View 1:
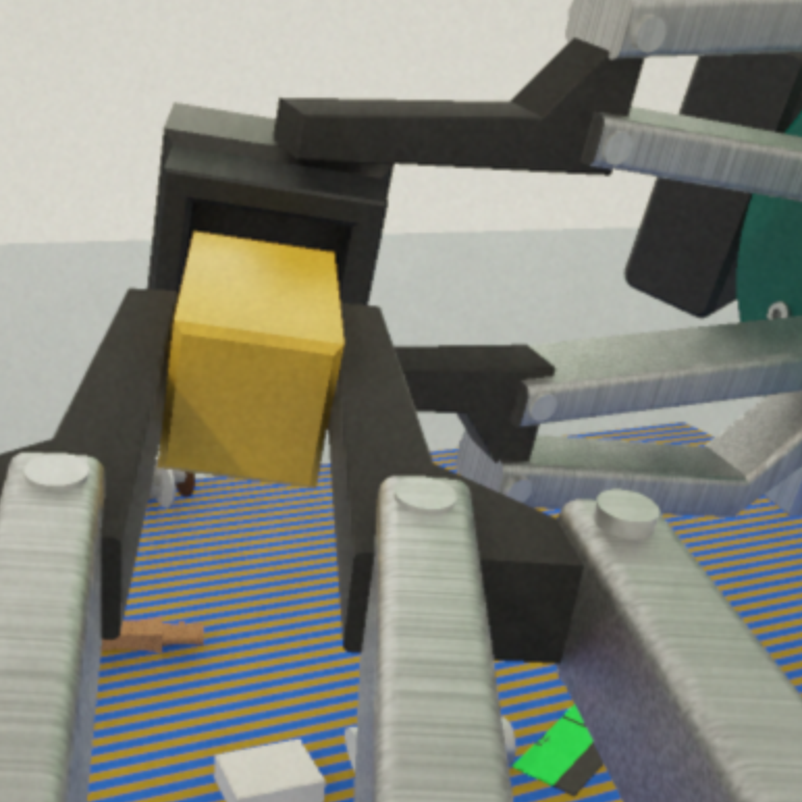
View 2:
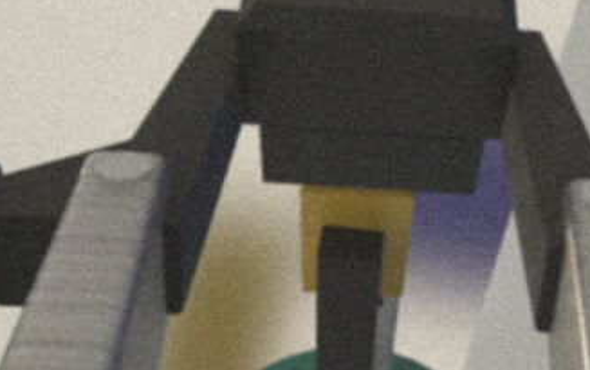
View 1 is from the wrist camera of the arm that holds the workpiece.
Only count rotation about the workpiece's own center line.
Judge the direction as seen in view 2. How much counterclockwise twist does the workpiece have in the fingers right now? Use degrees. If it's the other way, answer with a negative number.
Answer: +4
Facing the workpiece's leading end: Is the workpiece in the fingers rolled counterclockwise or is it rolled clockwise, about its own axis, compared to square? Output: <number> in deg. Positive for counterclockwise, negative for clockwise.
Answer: +4
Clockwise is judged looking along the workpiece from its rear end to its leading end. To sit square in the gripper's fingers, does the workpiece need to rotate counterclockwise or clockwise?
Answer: counterclockwise
